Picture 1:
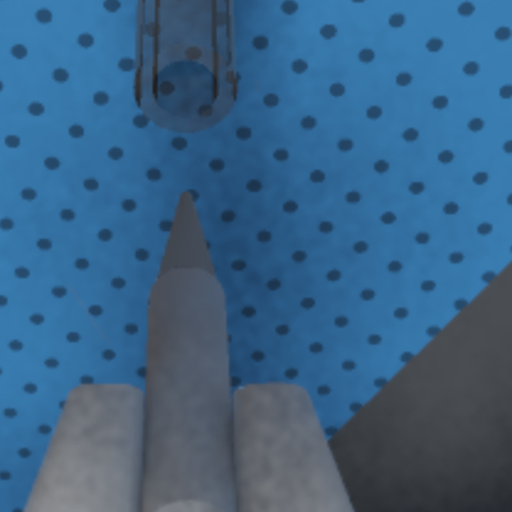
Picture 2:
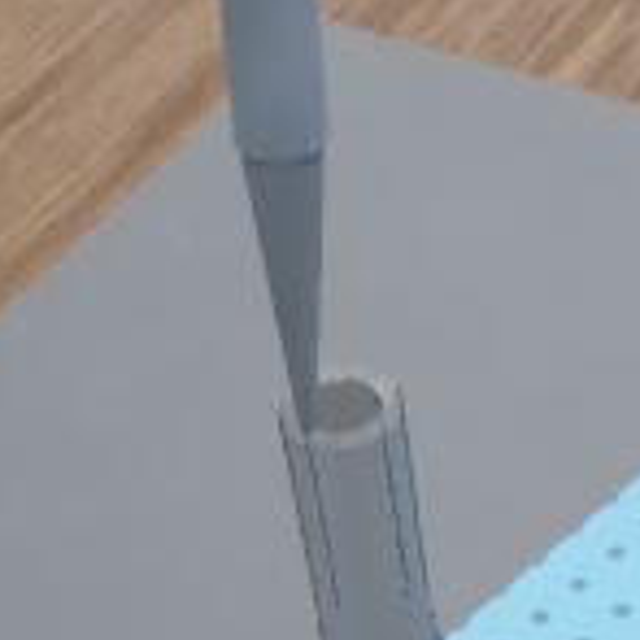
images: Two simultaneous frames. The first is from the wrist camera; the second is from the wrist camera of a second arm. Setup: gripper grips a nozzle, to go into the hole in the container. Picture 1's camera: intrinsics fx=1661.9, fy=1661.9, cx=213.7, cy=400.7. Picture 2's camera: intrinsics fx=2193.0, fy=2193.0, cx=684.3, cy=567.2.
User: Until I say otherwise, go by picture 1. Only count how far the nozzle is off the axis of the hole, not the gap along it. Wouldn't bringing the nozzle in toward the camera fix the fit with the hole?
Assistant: Yes

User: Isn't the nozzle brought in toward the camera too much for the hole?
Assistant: No

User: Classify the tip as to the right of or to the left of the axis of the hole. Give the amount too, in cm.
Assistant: Right, 0.01 cm

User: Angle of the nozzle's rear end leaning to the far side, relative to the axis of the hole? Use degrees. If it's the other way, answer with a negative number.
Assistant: -13.3

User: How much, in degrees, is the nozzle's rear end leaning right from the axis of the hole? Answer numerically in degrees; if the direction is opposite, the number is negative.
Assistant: 0.2
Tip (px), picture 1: (186, 197)
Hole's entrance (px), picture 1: (185, 89)
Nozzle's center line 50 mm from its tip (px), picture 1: (188, 454)
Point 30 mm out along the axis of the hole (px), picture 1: (185, 276)
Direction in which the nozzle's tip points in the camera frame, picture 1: [-0.02, -0.49, 0.87]
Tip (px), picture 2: (308, 430)
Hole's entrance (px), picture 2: (340, 406)
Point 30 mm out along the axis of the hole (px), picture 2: (288, 98)
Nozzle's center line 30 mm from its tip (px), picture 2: (274, 58)
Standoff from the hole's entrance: 0.56 cm
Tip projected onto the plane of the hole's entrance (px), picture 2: (317, 482)
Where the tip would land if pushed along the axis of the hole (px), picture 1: (186, 164)
